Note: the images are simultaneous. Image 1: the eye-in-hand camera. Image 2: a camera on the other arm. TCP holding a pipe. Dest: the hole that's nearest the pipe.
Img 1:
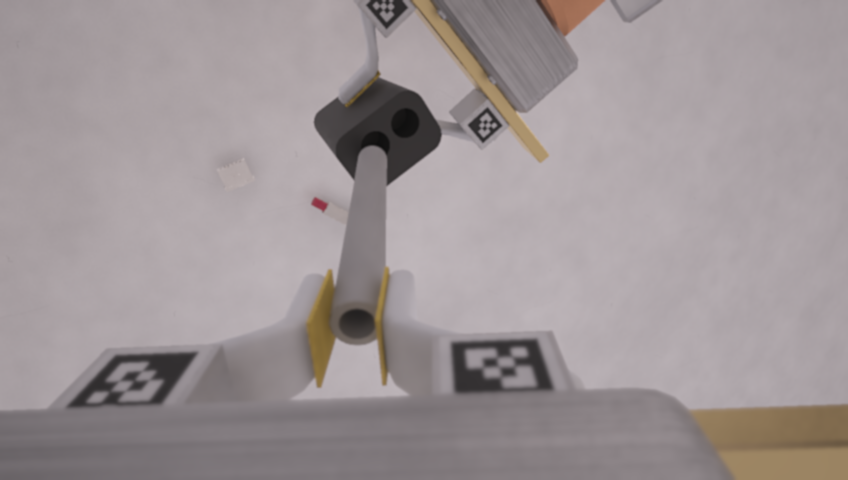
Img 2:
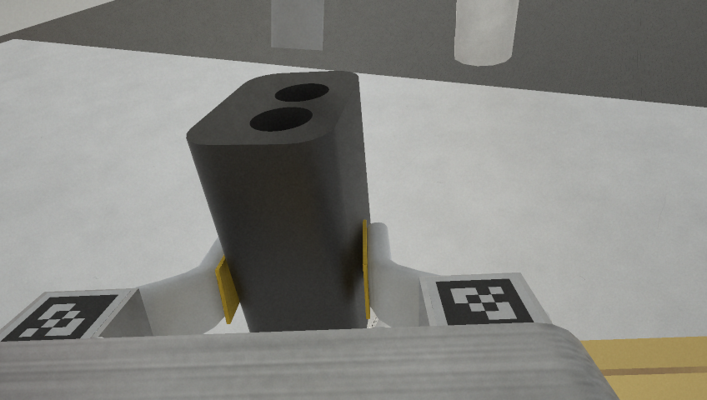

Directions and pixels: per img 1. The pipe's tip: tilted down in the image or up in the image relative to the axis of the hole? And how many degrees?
3° up
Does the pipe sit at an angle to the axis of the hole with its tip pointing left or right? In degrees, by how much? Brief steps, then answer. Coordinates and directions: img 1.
Tip at (372, 159)
50 mm back along its center line: (367, 211)
If it were straight, that would be at (413, 201)
The difference has a component of 44.5 px left
At about 3.37 px/mm, that's 44.5 / 3.37 = 13.2 mm
Its tail end leans asin(13.2 / 50) = 15° that way, so its tip points right
So: 15° right
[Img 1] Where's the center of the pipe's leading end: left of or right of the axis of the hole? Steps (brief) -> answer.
Tip at (372, 159), hole at (375, 145)
Gap along the axis ≈ 7.9 mm
Pushed straight in, it lands at (367, 155)
Its miss has a component of 8.3 px left
Scale that way ≈ 2.52 px/mm
Offset = 8.3 / 2.52 = 3.3 mm
So: Left
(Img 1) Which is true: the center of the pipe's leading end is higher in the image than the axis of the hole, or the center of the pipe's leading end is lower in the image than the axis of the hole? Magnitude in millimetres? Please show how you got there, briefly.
Tip at (372, 159), hole at (375, 145)
Gap along the axis ≈ 7.9 mm
Pushed straight in, it lands at (367, 155)
Its miss has a component of 8.6 px down in the image
Scale that way ≈ 2.54 px/mm
Offset = 8.6 / 2.54 = 3.4 mm
So: 3.4 mm lower
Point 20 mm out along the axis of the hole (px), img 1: (389, 158)
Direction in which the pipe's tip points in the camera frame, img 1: [-0.06, -0.44, 0.90]
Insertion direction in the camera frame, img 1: [-0.32, -0.38, 0.87]
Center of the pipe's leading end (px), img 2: (297, 48)
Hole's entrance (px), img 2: (301, 92)
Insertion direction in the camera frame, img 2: [0.09, 0.84, 0.54]
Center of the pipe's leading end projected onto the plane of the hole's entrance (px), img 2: (302, 85)
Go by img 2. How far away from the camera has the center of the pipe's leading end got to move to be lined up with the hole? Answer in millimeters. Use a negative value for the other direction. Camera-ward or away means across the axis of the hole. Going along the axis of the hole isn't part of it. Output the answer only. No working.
-4.7
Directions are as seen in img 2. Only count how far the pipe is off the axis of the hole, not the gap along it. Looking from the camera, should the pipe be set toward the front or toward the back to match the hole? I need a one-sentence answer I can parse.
It should be set toward the front.
